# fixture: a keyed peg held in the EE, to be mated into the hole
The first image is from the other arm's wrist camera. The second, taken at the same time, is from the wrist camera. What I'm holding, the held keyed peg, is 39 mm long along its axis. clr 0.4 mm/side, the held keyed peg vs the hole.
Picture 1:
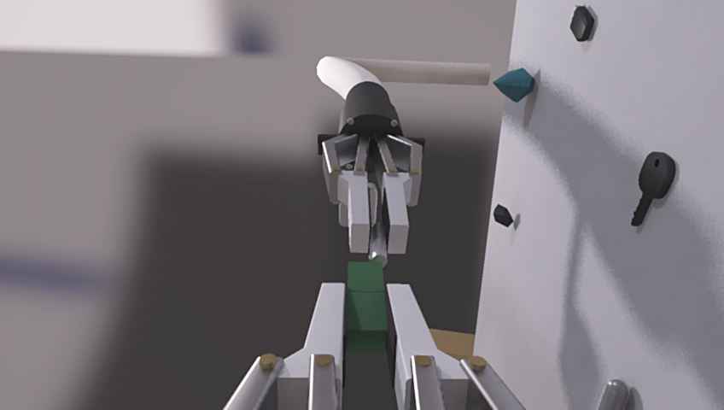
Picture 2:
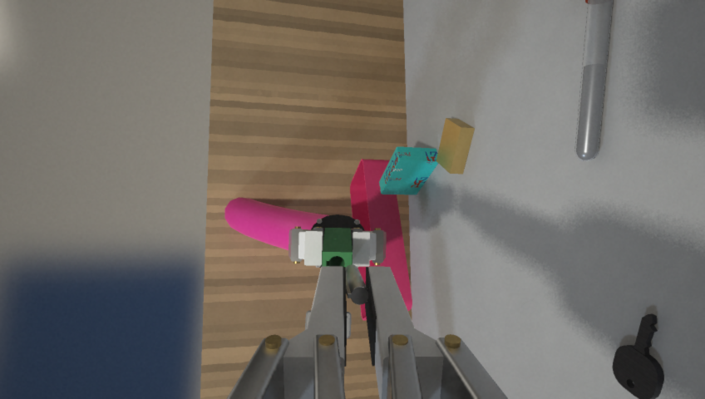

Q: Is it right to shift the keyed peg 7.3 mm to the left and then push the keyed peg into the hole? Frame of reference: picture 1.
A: Not yet. Tilt the keyed peg's tail end 2° to the left and 12° toward the viewer, pivoting on its leading end. Then make that move, and push it straight in.
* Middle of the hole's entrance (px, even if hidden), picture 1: (364, 272)
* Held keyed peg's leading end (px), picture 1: (379, 261)
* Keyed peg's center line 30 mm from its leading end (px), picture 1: (378, 234)
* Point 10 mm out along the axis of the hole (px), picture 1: (364, 258)
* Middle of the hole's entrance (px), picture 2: (336, 263)
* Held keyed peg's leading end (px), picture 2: (351, 271)
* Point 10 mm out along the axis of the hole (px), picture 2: (336, 272)
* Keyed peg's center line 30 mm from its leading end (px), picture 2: (357, 289)
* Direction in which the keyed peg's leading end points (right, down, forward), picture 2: [-0.09, -0.05, 0.99]
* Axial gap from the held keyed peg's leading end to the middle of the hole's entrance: 7.6 mm
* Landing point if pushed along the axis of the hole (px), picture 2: (351, 265)
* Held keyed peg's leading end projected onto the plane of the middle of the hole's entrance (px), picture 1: (380, 271)
